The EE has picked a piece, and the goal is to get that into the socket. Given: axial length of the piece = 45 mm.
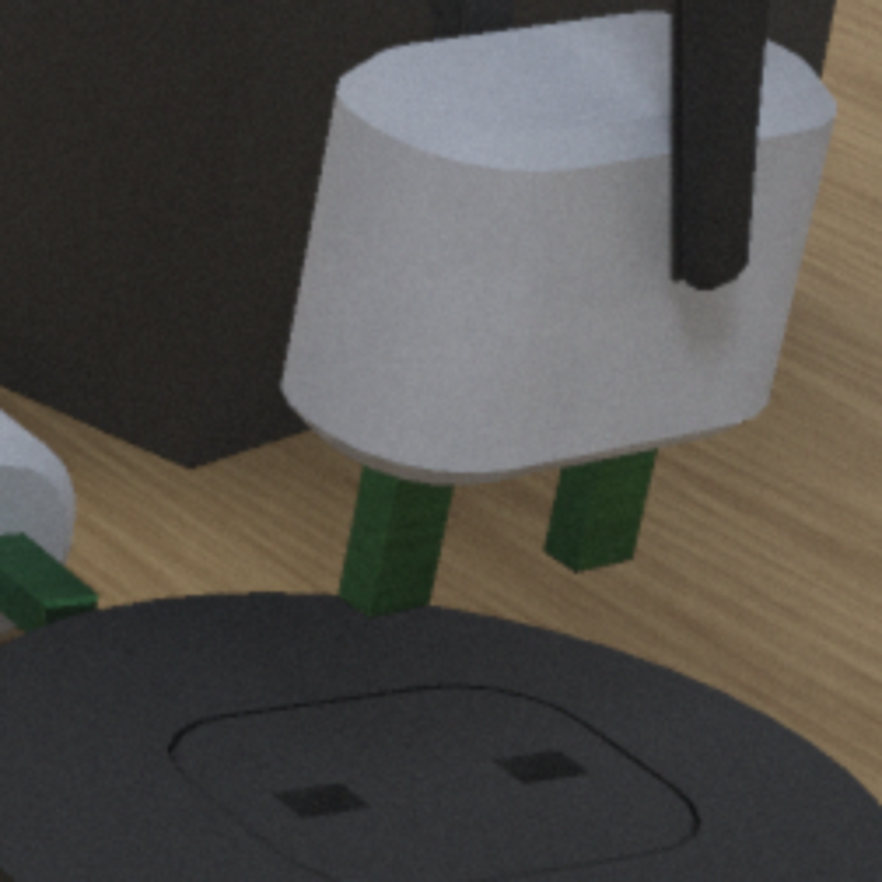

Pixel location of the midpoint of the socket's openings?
(432, 783)

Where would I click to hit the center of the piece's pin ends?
(486, 582)

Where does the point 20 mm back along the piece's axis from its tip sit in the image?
(533, 358)

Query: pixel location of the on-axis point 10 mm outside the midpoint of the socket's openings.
(451, 674)

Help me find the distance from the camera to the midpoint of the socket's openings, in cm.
40.7 cm

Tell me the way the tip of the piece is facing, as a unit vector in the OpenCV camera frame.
[-0.10, 0.89, 0.44]

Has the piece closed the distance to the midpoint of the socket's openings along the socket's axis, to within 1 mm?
No

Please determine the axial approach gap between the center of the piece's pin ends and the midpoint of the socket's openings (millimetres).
18.9

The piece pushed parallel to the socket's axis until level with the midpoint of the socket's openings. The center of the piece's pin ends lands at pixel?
(449, 790)

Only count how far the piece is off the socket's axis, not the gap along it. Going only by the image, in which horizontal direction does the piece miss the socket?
Rightward

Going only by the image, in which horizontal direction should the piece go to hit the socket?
Leftward

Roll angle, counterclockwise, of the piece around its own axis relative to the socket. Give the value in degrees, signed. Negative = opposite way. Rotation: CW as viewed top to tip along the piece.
+7

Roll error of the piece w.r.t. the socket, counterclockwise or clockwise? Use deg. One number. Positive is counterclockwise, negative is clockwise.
+7

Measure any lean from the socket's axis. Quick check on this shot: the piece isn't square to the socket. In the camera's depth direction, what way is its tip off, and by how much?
Away from the camera, 3°

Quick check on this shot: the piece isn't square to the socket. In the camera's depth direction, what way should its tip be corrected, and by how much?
Toward the camera, 3°

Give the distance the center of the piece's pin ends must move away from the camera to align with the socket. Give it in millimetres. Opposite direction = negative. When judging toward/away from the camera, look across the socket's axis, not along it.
+0.8

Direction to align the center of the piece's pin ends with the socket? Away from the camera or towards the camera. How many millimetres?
0.8 mm away

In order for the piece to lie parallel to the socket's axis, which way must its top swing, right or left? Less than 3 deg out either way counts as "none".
none
